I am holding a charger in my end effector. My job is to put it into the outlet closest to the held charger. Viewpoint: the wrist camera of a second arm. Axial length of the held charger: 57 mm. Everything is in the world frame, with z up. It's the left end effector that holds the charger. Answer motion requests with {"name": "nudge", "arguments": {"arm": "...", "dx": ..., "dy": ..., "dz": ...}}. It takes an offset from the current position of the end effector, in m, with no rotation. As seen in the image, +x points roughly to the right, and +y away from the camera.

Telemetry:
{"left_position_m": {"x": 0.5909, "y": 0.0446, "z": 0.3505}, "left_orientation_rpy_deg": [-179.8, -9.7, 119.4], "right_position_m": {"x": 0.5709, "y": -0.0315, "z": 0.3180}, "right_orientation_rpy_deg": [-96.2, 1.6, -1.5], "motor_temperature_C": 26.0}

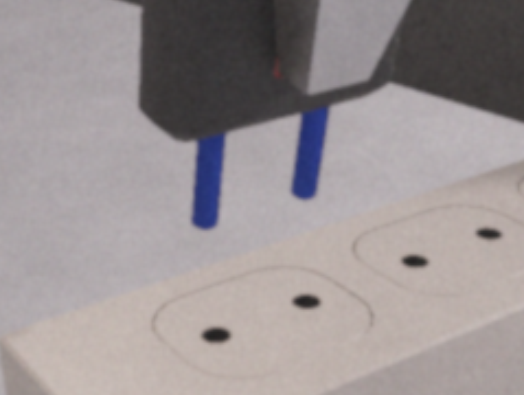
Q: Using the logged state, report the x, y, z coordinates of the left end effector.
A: {"x": 0.5909, "y": 0.0446, "z": 0.3505}

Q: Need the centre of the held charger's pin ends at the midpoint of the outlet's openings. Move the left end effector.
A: {"name": "nudge", "arguments": {"arm": "left", "dx": 0.0014, "dy": 0.0012, "dz": -0.0215}}
